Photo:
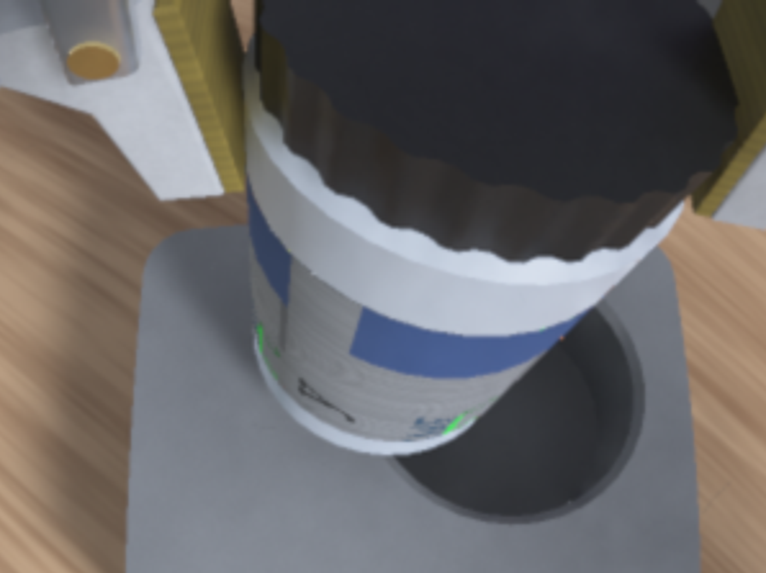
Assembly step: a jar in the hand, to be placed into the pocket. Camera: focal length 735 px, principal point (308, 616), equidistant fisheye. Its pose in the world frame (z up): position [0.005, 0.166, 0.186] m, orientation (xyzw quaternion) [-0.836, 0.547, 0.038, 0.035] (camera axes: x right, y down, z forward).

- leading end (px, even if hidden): (381, 335)
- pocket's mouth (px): (505, 378)
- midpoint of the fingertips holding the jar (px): (471, 133)
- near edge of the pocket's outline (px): (479, 510)
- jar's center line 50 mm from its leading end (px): (430, 210)
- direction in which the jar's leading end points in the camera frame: [-0.05, 0.01, 1.00]
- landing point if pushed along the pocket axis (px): (381, 344)

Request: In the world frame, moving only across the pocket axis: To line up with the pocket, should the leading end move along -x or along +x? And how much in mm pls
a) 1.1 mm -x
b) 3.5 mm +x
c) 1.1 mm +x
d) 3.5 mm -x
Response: b

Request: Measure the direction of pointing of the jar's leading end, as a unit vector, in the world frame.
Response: [-0.05, 0.14, -0.99]

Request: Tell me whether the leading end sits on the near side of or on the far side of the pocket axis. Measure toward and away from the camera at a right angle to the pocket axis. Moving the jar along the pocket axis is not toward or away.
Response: far side

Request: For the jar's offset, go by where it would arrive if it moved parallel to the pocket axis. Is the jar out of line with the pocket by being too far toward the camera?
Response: No

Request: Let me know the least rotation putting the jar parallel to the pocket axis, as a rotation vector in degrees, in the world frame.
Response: [-8, -3, 0]

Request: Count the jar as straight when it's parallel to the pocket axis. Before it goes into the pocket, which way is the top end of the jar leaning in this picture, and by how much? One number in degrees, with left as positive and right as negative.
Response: -9°
